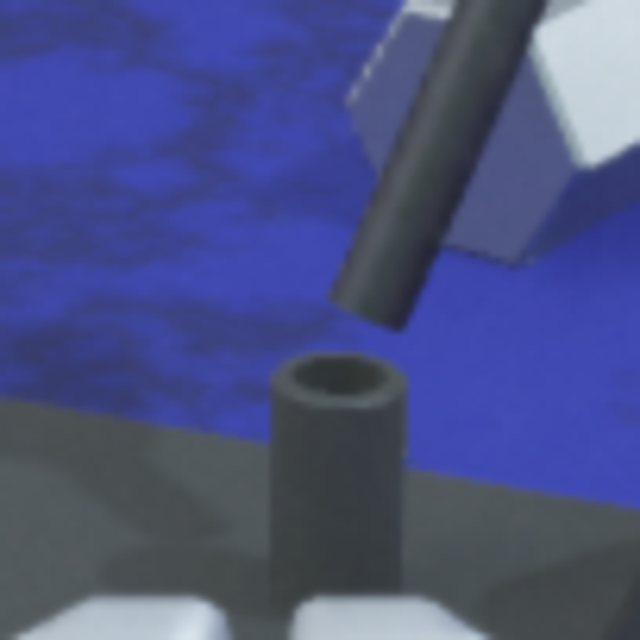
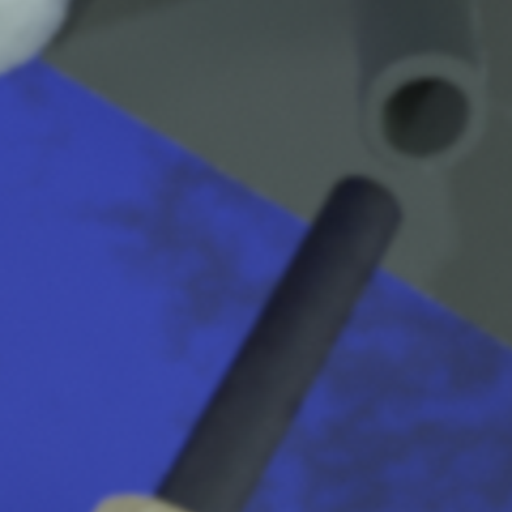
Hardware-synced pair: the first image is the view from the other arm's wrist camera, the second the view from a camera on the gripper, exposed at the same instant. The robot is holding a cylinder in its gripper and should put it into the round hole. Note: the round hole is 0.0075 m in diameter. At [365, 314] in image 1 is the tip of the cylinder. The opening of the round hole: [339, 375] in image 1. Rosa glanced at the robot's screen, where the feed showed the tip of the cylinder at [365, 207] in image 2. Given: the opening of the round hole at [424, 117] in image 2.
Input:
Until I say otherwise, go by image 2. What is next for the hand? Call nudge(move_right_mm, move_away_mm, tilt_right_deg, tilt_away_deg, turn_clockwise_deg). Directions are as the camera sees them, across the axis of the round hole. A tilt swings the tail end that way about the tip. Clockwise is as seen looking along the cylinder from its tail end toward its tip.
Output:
nudge(5.6, -6.7, 26, -2, 0)
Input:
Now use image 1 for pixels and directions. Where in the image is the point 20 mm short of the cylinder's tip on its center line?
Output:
[465, 85]
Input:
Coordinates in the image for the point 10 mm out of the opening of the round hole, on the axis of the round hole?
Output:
[342, 256]
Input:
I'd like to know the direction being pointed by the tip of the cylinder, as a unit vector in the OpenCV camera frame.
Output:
[-0.42, 0.88, 0.22]
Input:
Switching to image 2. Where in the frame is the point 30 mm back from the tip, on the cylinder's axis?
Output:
[216, 472]
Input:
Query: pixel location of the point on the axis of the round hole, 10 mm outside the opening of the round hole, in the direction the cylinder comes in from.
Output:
[433, 198]
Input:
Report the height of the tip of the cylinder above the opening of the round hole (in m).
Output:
0.0017 m
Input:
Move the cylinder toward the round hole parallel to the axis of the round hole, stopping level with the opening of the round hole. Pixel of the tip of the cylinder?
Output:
[365, 194]
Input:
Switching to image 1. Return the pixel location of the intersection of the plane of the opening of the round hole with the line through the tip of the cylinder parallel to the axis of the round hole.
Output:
[364, 333]
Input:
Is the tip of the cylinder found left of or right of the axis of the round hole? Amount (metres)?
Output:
right, 0.0019 m
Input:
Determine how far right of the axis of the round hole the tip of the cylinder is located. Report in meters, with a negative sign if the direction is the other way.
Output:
0.0019
